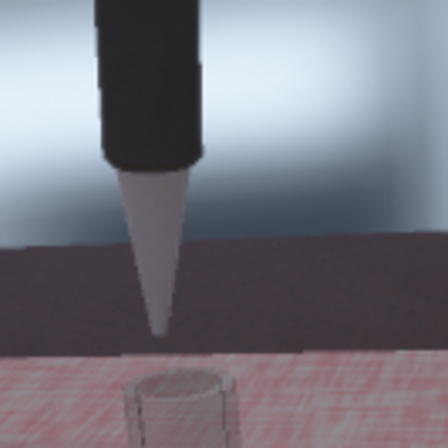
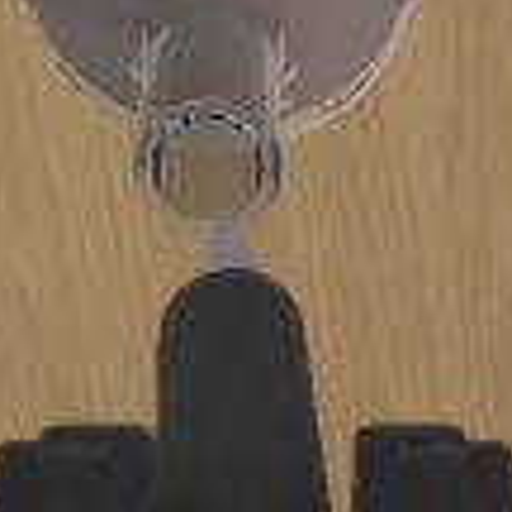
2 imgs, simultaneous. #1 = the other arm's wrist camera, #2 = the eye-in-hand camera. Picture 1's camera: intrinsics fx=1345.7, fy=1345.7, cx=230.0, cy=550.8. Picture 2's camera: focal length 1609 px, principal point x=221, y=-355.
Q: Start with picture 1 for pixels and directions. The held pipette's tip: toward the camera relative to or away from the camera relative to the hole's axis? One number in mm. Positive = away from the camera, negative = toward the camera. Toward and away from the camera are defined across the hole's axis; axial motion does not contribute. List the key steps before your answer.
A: Picture 1: tip at x=159, y=333, hole at x=178, y=383
Picture 2: tip at x=224, y=218, hole at x=207, y=168
Let g be the gap along the axis, d the offset away from picture 1's camera, and s the offset to the right in picture 1
s ≈ -1.7 mm
In picture 1 it looks 6.0 mm out along the axis: 0.96 g + 0.29 d = 6.0
In picture 2 it looks 1.7 mm across the axis (right is positive): -0.93 d - 0.36 s = 1.7
Solving: g = 6.6 mm, d = -1.2 mm
Answer: -1.2

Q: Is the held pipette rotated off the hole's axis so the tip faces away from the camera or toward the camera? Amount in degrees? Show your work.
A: If it were straight, the held pipette would be seen about 75° from end-on
It's seen about 72° from end-on
Its back end leans 75 - 72 = 3° toward the camera, so its tip points away from the camera
Answer: 3° away

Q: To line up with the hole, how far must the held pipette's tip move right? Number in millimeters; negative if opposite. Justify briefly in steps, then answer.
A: Tip at x=159, y=333, hole at x=178, y=383
Gap along the axis ≈ 6.7 mm
Pushed straight in, it lands at x=165, y=387
Its miss has a component of 14.0 px left
Scale that way ≈ 8.31 px/mm
Offset = 14.0 / 8.31 = 1.7 mm
Answer: 1.7

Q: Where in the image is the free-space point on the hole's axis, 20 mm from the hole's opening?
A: x=161, y=216

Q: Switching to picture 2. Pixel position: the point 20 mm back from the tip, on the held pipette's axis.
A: x=231, y=336

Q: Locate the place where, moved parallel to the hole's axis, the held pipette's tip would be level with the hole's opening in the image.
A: x=225, y=180

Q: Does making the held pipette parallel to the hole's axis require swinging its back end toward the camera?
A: No
